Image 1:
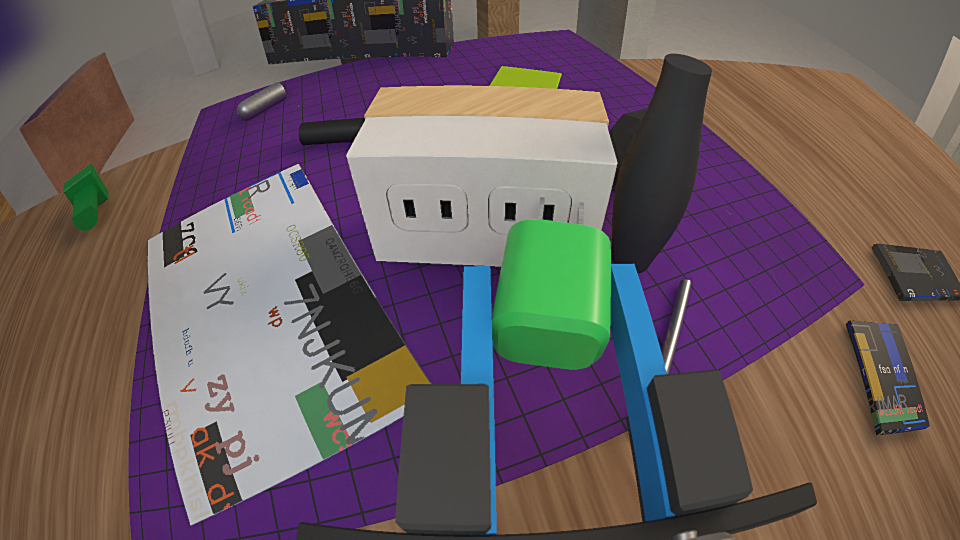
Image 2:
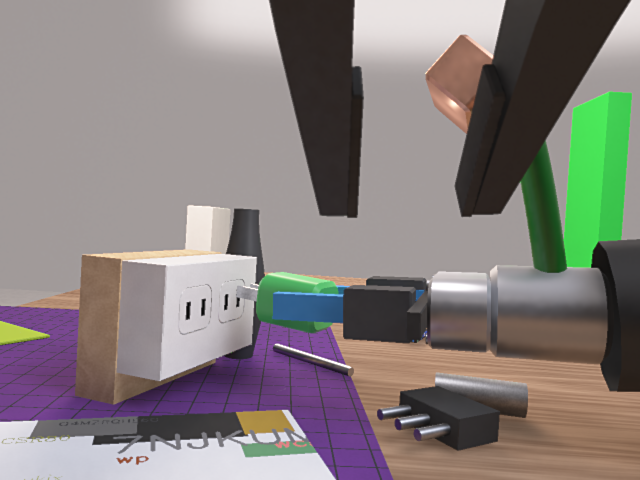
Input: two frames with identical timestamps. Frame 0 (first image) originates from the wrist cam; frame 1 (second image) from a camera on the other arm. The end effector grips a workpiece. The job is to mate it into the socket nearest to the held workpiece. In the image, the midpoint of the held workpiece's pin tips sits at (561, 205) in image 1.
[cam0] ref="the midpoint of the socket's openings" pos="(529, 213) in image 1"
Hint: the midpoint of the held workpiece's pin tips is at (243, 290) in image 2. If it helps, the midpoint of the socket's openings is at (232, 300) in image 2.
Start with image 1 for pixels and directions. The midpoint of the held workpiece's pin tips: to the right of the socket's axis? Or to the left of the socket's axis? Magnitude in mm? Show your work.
Tip at (561, 205), socket at (529, 213)
Gap along the axis ≈ 1.0 mm
Pushed straight in, it lands at (561, 203)
Its miss has a component of 32.1 px to the right
Scale that way ≈ 3.02 px/mm
Offset = 32.1 / 3.02 = 10.6 mm
Answer: 10.6 mm right
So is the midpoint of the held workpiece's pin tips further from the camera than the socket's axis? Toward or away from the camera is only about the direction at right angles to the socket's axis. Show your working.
Image 1: tip at (561, 205), socket at (529, 213)
Image 2: tip at (243, 290), socket at (232, 300)
Let g be the gap along the axis, d the offset away from image 1's camera, and s the offset to the right in image 1
s ≈ 10.6 mm
In image 1 it looks -2.5 mm out along the axis: 0.67 g + 0.74 d - 0.04 s = -2.5
In image 2 it looks -6.6 mm across the axis (down is positive): 0.96 d - 0.29 s = -6.6
Solving: g = 1.0 mm, d = -3.7 mm
Answer: no
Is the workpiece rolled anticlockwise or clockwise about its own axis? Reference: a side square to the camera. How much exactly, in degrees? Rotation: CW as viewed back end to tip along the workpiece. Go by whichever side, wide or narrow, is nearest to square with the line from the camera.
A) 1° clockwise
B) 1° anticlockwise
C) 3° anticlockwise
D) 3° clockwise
D
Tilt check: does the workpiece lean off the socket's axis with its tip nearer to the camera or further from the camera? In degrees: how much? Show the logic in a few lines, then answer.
Tip at (561, 205)
50 mm back along its center line: (547, 343)
If it were straight, that would be at (569, 339)
The difference has a component of 5.0 px further from the camera
At about 2.0 px/mm, that's 5.0 / 2.0 = 2.5 mm
Its back end leans asin(2.5 / 50) = 3° that way, so its tip points nearer to the camera
Answer: 3° nearer
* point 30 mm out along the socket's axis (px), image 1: (528, 283)
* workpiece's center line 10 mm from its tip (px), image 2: (258, 293)
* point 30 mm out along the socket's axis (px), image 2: (282, 307)
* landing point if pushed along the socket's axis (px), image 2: (242, 289)
